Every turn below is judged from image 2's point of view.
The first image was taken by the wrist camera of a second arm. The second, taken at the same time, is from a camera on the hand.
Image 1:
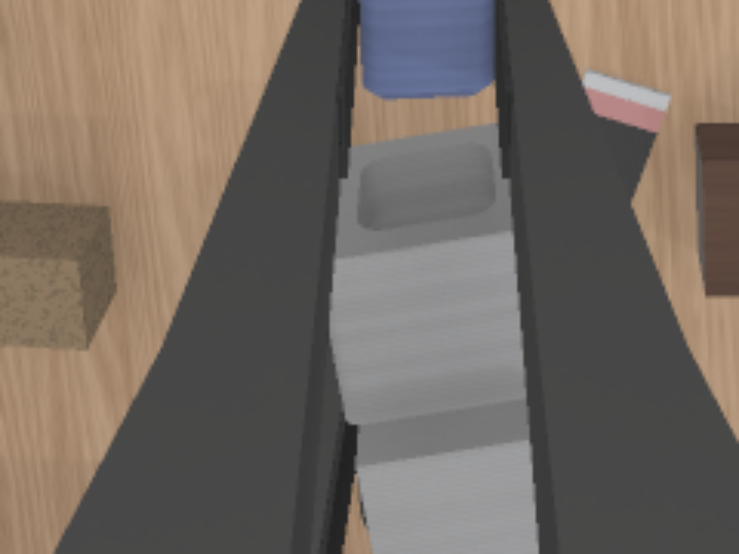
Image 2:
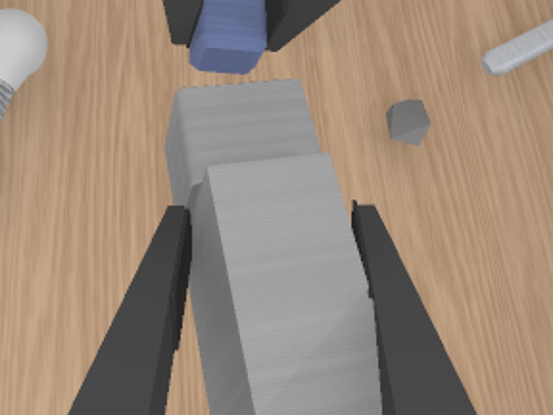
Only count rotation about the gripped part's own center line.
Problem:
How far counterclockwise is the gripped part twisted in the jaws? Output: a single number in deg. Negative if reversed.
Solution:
-12
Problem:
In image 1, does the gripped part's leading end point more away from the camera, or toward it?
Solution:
toward
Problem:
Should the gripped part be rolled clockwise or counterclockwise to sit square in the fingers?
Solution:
counterclockwise
